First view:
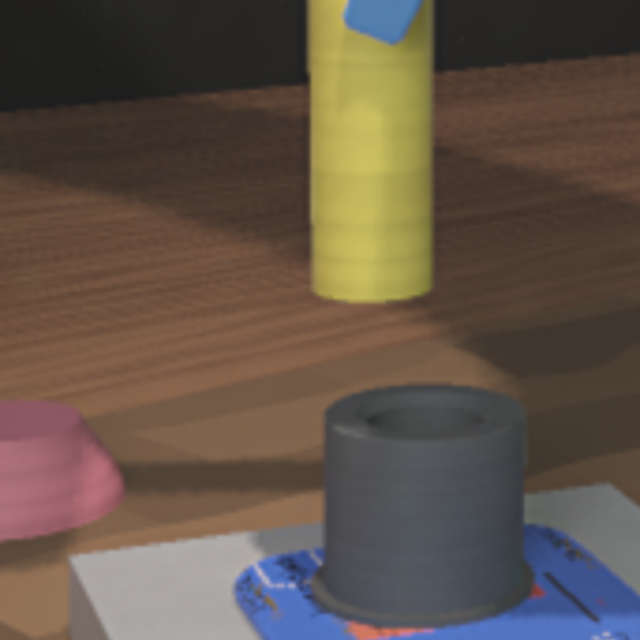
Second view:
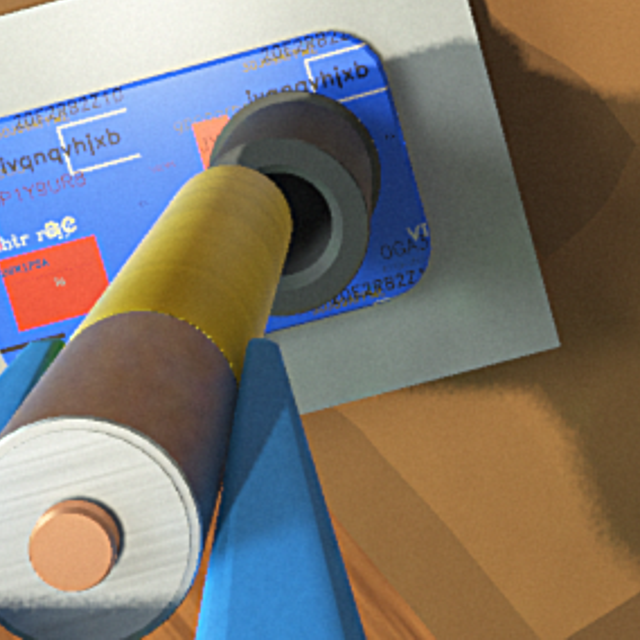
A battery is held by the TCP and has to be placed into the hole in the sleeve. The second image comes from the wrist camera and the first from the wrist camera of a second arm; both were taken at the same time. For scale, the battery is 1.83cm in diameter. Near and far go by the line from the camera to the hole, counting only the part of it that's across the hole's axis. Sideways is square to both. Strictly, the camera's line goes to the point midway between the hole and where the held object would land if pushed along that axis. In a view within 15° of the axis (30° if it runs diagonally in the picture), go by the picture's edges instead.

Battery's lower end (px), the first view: (372, 289)
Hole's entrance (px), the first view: (425, 410)
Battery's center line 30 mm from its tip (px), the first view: (371, 99)
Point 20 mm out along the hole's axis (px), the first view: (427, 290)
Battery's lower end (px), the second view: (230, 224)
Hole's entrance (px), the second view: (278, 228)
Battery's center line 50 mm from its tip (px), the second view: (135, 420)
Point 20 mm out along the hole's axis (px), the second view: (262, 277)
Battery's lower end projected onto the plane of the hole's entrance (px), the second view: (251, 179)
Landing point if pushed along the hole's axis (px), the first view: (371, 420)

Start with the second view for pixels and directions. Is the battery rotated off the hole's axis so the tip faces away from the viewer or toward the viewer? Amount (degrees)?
Away, 0.7°

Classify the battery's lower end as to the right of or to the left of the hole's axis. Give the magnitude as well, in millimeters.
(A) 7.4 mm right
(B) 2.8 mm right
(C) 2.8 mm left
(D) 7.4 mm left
D

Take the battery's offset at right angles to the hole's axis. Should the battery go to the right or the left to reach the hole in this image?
The right

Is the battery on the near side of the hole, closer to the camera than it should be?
Yes
